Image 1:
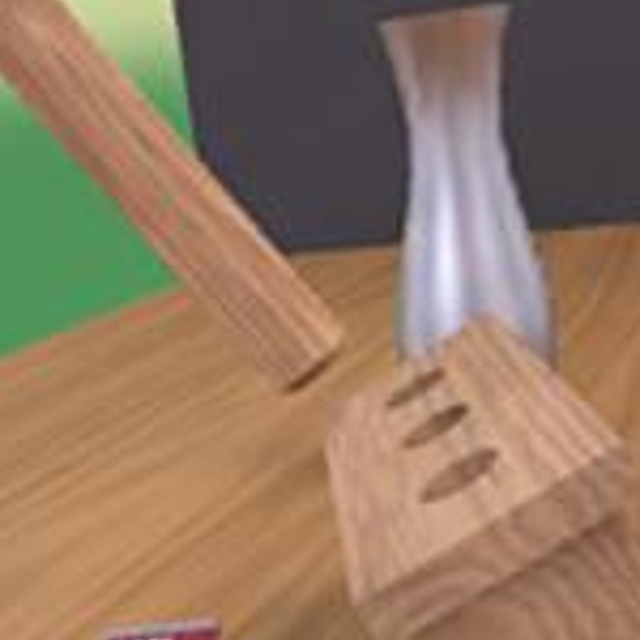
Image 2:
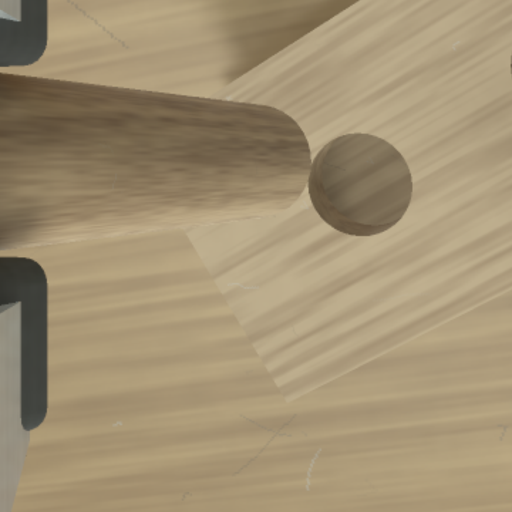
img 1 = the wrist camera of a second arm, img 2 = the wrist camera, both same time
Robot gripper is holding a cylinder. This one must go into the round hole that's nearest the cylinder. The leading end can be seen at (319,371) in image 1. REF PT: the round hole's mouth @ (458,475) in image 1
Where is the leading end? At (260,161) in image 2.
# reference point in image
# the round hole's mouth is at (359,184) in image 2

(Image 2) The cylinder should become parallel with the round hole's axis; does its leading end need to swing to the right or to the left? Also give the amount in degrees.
1 deg left
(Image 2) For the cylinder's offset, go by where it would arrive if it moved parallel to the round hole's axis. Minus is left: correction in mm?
5.2 mm
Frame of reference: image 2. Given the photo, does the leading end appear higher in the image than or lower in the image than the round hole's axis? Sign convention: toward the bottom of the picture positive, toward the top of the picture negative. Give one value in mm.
-5.4
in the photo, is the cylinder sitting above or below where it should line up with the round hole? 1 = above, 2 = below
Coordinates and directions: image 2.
1
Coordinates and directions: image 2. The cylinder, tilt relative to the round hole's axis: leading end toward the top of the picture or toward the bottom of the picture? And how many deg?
8 deg down
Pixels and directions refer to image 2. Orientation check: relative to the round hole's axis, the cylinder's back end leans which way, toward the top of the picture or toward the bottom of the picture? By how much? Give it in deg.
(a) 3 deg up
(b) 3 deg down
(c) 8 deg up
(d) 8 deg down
c
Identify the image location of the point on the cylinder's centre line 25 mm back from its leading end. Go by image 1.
(182,213)
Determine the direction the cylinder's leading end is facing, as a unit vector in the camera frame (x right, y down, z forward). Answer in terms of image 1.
[0.66, 0.74, 0.14]
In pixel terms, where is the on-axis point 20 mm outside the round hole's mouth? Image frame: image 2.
(313,218)
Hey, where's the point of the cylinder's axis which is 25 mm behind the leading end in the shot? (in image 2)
(166,161)
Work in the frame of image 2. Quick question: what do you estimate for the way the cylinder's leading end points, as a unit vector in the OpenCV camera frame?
[0.43, 0.00, 0.90]
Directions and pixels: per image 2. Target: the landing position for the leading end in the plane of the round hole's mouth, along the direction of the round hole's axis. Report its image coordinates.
(314,133)
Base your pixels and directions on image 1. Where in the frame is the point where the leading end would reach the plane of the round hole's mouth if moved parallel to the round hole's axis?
(409,509)
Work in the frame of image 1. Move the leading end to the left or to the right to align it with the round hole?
Right
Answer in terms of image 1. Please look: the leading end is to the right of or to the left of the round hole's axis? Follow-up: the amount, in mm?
7.4 mm left
